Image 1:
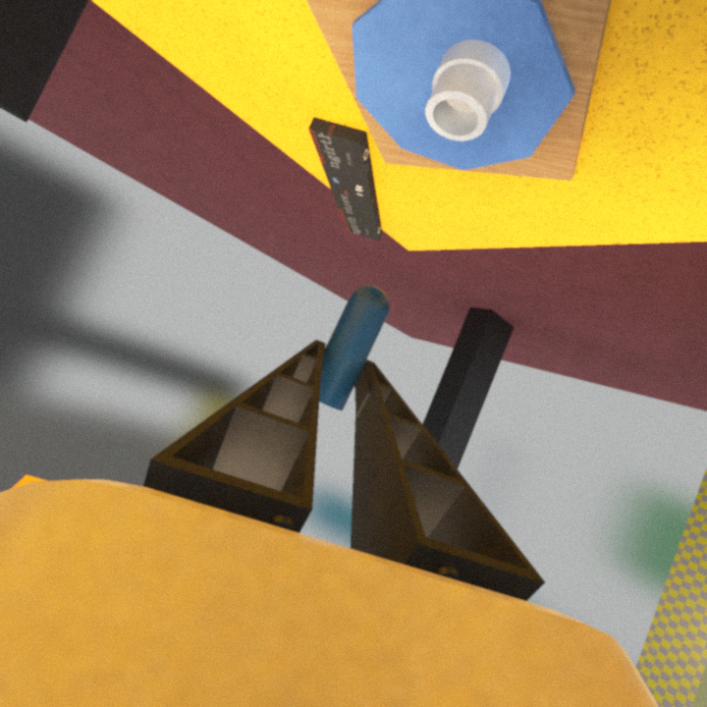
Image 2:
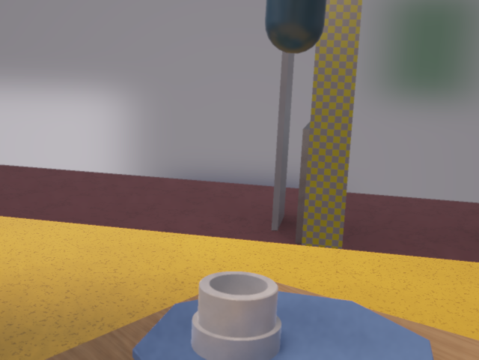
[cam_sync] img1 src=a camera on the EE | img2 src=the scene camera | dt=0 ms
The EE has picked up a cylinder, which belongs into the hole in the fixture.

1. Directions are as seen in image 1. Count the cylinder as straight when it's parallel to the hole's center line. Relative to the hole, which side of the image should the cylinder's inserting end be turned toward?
Left
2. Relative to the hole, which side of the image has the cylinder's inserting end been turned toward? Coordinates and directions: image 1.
Right
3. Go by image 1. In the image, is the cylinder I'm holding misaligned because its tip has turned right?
Yes
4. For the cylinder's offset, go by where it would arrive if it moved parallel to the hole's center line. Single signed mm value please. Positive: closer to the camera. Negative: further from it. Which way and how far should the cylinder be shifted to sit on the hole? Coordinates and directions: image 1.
15.2
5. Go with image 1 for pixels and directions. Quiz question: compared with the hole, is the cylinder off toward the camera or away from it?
Away from it
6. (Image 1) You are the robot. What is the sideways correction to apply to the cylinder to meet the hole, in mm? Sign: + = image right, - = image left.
+2.4 mm
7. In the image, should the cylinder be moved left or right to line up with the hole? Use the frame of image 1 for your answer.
Right
